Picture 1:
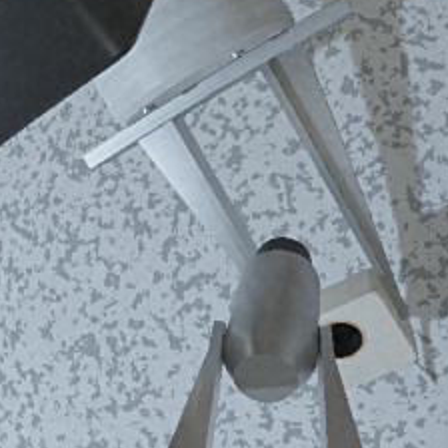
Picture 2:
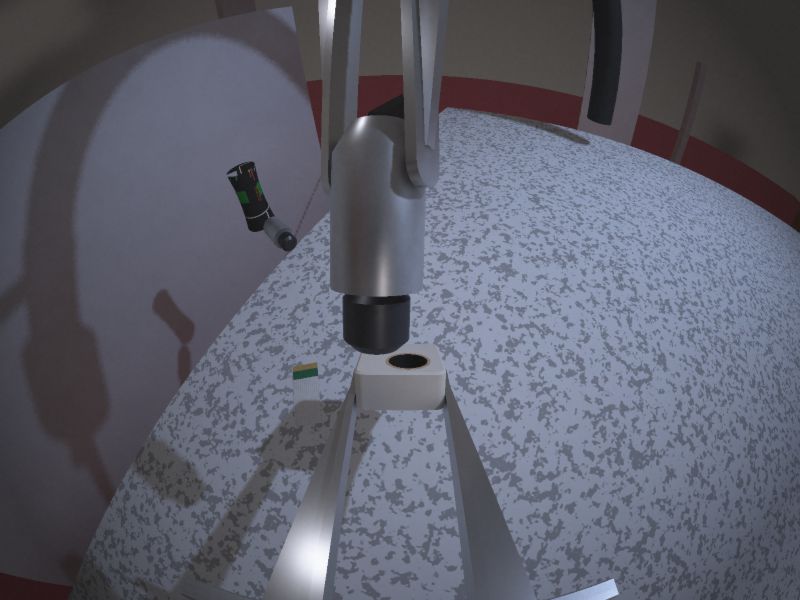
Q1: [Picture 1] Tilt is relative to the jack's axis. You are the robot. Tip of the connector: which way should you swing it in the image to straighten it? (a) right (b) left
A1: b
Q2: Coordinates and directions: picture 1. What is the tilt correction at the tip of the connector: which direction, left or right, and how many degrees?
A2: Left, 2°
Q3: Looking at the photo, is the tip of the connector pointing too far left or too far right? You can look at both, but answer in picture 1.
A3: It's pointing too far right.
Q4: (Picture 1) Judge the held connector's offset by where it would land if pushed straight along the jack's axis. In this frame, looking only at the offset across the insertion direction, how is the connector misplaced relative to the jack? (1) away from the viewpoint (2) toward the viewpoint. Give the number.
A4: 2
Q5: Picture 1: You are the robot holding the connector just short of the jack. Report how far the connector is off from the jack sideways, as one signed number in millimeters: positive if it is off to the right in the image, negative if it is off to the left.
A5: -17 mm
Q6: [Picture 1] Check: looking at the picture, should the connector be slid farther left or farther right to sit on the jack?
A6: Farther right
